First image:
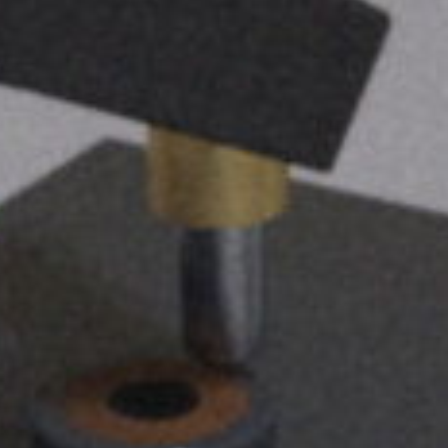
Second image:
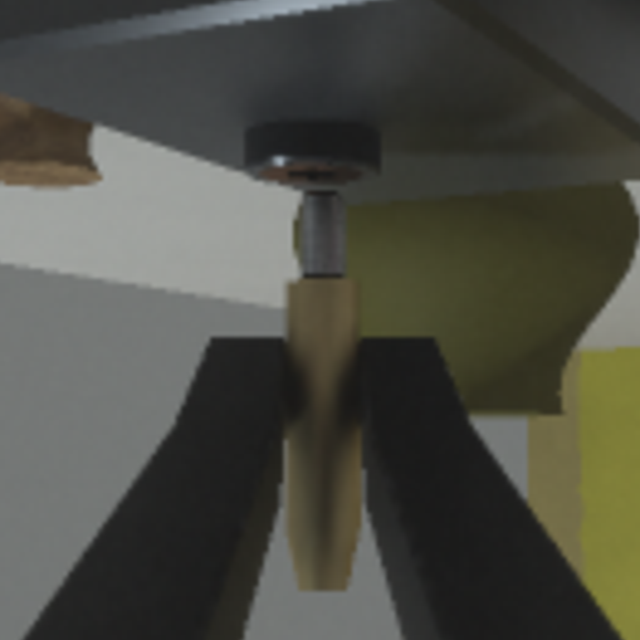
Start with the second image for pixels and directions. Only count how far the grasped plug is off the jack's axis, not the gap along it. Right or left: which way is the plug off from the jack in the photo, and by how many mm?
Right, 1 mm
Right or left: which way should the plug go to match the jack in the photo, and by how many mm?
Left, 1 mm
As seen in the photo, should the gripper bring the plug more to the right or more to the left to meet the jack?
It should bring it more to the left.
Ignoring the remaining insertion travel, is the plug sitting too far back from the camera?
Yes.
